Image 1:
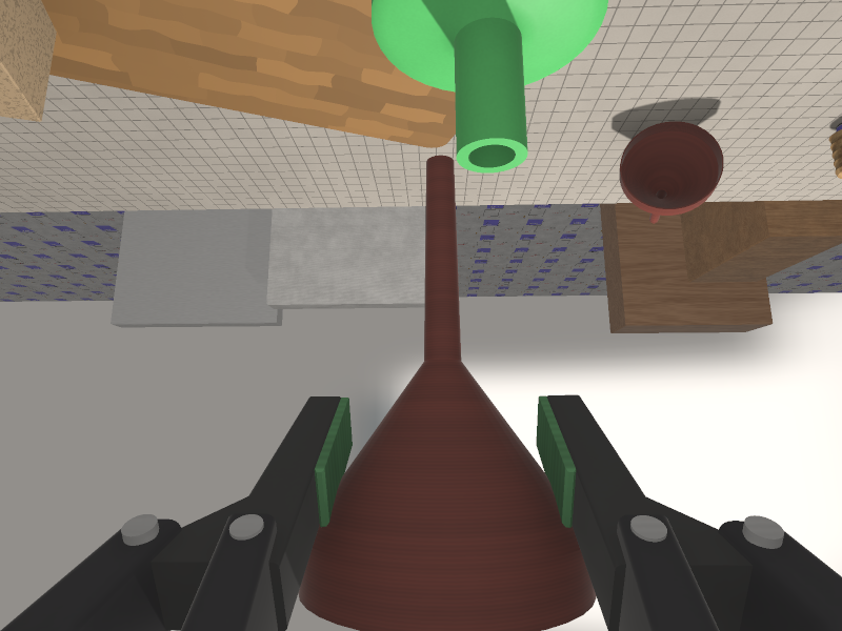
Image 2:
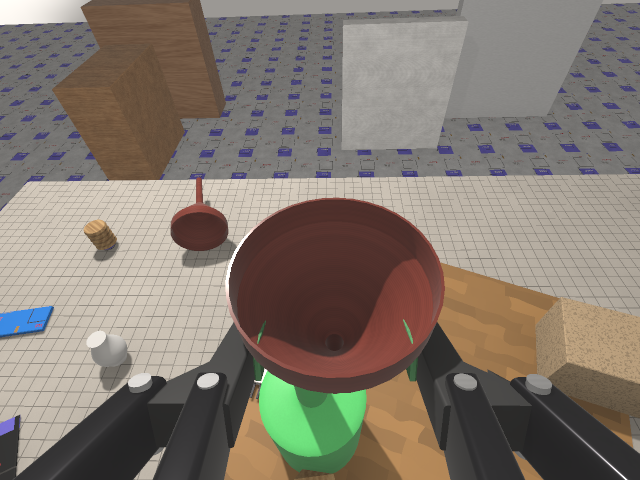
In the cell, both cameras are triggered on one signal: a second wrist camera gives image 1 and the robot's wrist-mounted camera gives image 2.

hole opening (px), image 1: (491,156)
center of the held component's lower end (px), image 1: (440,162)
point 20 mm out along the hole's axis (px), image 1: (494,229)
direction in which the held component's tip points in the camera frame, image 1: [0.00, -0.98, 0.22]
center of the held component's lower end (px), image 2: (335,386)
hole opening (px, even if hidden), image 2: (308,368)
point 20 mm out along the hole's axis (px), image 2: (305,351)
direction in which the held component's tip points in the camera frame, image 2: [0.04, 0.66, 0.75]
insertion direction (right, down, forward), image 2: [0.04, 0.66, 0.75]
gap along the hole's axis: 7 mm
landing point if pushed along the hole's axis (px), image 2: (335,391)
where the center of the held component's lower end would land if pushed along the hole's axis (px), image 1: (439,134)

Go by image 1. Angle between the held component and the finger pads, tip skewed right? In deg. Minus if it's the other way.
0

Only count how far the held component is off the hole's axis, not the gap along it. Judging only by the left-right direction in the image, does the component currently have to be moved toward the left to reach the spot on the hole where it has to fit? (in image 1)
No

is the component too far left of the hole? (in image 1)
yes

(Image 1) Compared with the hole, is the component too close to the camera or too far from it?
Too close

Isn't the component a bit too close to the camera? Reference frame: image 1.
Yes
